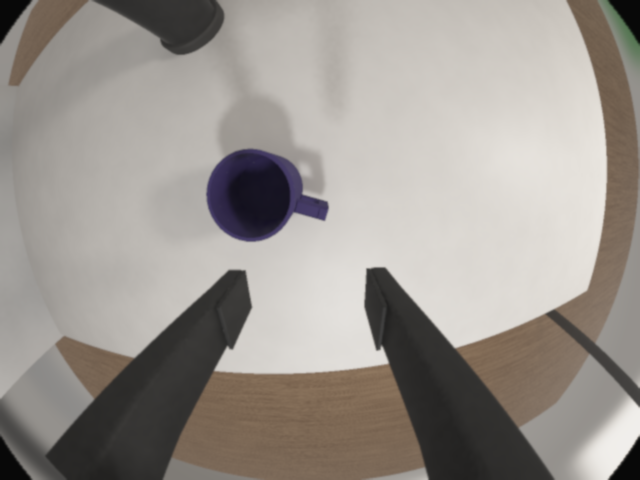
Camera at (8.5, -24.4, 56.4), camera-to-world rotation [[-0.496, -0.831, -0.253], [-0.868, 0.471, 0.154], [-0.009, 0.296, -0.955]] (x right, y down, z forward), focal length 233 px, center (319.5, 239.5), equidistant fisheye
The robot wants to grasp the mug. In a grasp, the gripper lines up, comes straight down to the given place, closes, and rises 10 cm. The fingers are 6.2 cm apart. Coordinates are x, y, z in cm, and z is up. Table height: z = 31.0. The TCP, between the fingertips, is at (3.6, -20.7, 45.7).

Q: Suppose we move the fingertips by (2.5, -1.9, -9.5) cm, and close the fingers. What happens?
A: It's held firmly, and lifts cleanly.
